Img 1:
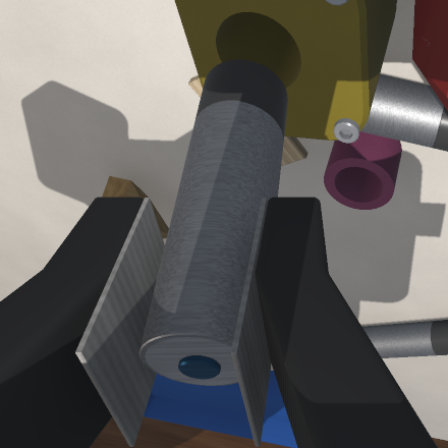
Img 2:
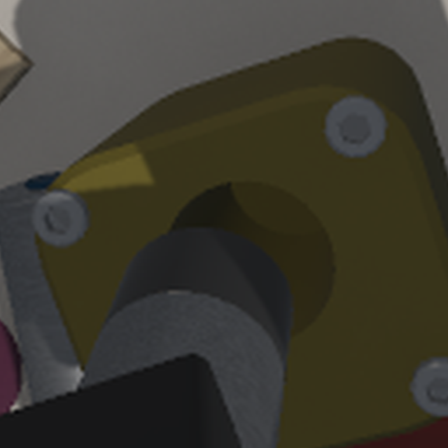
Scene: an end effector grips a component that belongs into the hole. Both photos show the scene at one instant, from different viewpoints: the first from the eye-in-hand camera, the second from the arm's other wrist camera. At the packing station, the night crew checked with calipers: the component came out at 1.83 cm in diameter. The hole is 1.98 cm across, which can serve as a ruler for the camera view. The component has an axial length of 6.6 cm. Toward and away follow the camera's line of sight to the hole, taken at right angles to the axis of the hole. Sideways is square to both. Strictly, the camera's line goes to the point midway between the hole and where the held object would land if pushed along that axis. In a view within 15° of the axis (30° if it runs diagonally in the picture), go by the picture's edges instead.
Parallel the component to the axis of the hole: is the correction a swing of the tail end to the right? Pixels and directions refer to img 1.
no
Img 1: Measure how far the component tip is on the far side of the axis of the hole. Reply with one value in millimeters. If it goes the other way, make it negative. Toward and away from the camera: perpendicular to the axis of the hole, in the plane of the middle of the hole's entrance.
2.6
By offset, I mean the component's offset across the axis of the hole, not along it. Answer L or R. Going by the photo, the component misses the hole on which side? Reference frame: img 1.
R
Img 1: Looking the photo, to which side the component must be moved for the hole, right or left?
Left
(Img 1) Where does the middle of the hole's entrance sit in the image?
(258,54)
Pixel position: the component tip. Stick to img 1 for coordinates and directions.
(246,95)
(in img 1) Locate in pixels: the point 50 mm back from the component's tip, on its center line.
(214,283)
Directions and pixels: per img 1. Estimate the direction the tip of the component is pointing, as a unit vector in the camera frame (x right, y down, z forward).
[0.00, -0.83, 0.55]
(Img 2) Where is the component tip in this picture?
(206,303)
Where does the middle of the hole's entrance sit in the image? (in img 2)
(248,265)
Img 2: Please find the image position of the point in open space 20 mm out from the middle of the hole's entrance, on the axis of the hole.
(216,330)
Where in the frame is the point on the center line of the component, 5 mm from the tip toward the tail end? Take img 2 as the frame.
(199,328)
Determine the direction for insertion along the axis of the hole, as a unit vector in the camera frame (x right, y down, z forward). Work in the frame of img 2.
[0.19, -0.24, 0.95]
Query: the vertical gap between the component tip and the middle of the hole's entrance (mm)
11.0 mm
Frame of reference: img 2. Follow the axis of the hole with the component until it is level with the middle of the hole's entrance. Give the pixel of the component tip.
(224,270)
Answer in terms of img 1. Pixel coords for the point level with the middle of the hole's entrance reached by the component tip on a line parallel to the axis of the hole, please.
(260,65)
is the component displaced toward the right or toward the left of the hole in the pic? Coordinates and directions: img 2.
toward the left
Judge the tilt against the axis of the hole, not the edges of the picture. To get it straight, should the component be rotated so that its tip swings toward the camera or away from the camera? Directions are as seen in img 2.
Away from the camera
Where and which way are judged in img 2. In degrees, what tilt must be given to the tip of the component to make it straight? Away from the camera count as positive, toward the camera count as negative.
+8°
